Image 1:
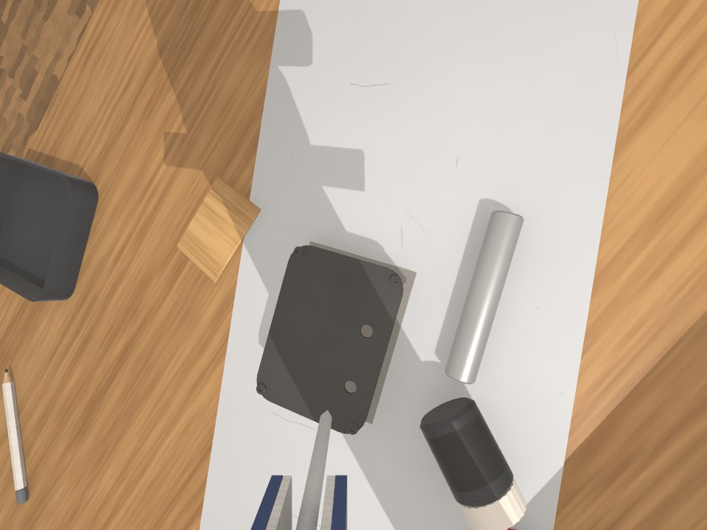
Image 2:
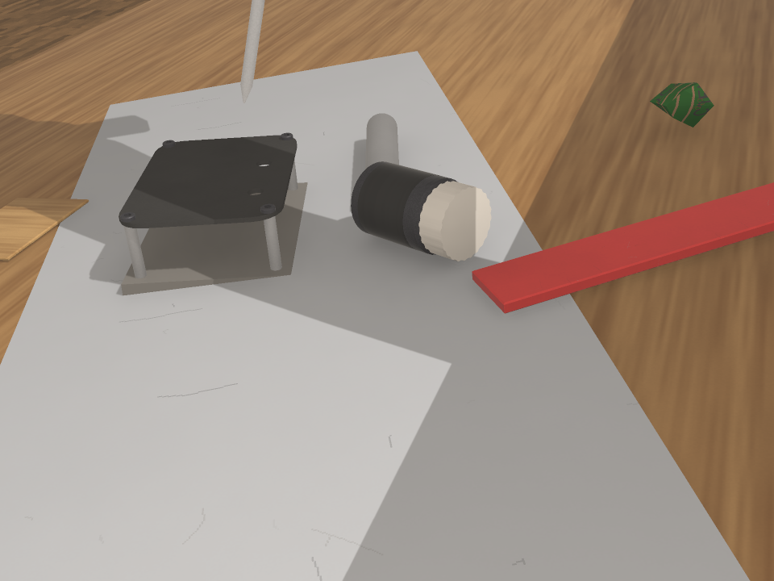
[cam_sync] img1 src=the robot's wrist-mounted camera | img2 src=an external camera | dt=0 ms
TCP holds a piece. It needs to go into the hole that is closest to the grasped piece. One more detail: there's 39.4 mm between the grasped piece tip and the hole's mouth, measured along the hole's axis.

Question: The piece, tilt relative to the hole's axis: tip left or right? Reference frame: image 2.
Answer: left
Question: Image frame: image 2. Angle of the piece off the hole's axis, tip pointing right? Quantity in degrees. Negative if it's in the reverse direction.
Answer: -16
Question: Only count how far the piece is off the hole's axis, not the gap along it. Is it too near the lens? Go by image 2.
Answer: No
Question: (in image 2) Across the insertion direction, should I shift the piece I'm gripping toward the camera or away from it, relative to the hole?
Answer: I should shift it toward the camera.
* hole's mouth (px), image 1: [350, 387]
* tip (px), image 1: [327, 411]
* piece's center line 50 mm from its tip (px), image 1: [315, 479]
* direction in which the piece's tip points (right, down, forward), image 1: [0.00, 0.00, 1.00]
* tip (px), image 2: [244, 102]
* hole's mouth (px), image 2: [255, 191]
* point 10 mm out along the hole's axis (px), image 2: [252, 170]
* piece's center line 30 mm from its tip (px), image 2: [254, 31]
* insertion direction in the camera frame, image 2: [0.06, 0.87, 0.50]
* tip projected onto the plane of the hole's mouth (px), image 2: [256, 189]
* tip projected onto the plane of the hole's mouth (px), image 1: [351, 384]
